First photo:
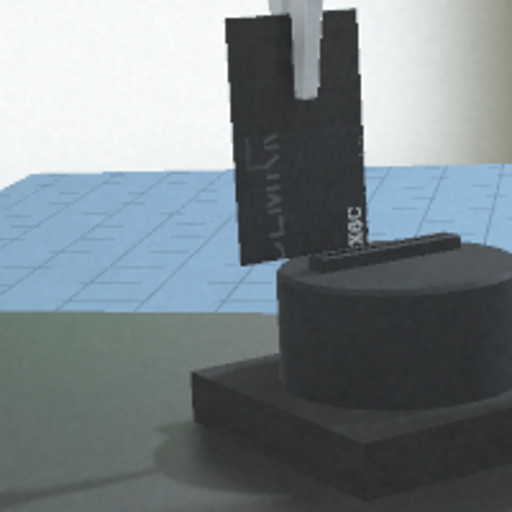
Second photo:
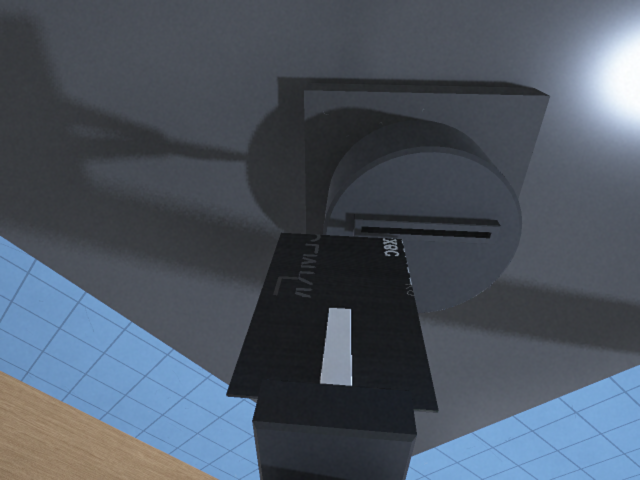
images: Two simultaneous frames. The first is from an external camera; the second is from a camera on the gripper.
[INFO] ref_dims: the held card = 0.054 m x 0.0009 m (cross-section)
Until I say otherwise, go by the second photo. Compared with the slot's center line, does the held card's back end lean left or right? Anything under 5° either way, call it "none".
none

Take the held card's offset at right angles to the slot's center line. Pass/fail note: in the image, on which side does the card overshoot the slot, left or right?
Left

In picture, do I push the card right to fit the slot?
Yes

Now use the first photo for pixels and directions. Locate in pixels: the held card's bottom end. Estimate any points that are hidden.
[305, 255]

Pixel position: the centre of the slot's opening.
[385, 244]

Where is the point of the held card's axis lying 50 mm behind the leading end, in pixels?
[298, 116]

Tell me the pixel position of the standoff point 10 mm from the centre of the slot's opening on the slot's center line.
[384, 218]

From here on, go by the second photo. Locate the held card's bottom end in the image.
[341, 236]

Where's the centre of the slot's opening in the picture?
[425, 232]

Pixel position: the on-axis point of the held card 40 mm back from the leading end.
[337, 291]

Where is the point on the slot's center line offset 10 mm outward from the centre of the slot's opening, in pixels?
[428, 244]

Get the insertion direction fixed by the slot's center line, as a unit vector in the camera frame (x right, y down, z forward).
[0.08, -0.53, 0.84]

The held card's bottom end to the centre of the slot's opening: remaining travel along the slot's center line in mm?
2 mm

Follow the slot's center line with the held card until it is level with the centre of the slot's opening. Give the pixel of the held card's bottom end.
[341, 234]

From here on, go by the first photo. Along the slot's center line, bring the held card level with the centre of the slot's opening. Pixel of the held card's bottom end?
[306, 260]
